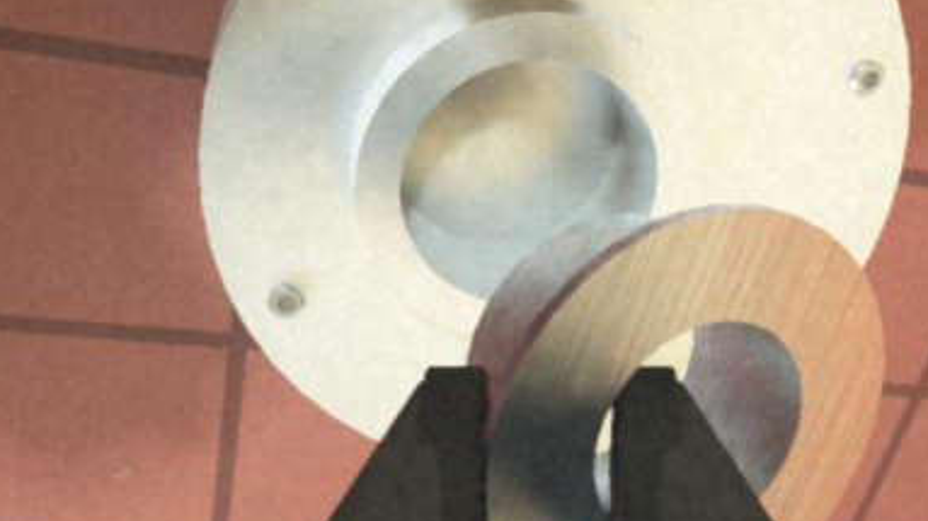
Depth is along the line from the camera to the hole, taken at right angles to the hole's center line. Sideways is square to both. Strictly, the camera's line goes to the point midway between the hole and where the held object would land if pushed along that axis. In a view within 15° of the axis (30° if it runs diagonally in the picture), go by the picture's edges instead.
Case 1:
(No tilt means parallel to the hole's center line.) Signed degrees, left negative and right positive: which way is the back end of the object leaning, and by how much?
+16°
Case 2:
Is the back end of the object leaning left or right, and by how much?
Right, 16°
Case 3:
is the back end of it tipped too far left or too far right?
right
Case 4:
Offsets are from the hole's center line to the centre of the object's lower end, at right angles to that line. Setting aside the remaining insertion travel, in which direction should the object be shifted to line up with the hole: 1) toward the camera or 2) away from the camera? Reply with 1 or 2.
1
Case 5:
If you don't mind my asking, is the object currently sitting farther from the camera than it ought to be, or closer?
farther
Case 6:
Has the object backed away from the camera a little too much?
Yes
